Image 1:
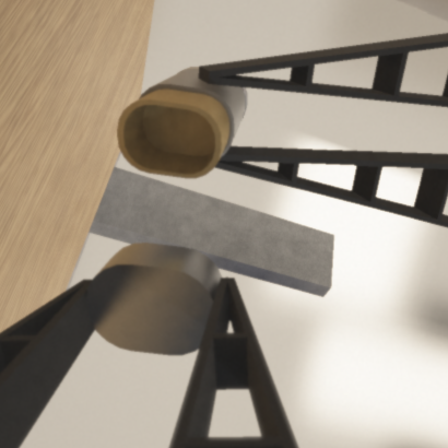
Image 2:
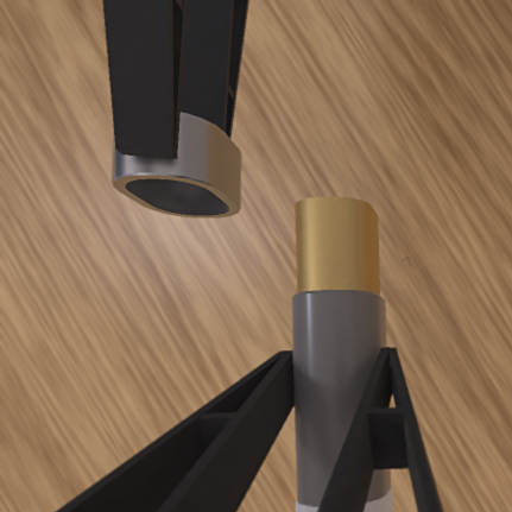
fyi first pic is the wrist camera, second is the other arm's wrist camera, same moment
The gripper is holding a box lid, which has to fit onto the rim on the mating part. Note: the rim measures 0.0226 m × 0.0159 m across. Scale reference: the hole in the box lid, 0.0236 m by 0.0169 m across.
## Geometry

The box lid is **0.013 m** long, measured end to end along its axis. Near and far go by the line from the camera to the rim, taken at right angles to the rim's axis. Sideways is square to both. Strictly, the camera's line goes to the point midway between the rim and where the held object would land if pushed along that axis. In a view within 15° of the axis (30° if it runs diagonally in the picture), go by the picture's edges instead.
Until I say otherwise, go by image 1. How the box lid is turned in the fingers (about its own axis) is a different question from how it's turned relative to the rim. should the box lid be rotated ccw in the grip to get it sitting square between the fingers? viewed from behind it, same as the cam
yes
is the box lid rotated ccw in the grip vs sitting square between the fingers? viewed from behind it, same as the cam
no
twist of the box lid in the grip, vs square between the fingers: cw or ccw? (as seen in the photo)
cw
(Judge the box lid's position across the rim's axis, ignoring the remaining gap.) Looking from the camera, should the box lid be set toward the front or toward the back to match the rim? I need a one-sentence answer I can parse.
It should be set toward the front.
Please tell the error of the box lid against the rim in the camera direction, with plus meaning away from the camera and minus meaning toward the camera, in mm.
+30 mm
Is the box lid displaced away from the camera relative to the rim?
Yes
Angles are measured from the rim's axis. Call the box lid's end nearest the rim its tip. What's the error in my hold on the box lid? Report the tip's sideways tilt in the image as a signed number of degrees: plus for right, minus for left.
3°
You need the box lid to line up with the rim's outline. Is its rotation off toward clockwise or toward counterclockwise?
It's off toward counterclockwise.
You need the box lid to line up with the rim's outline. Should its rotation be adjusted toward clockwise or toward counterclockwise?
It should be adjusted toward clockwise.
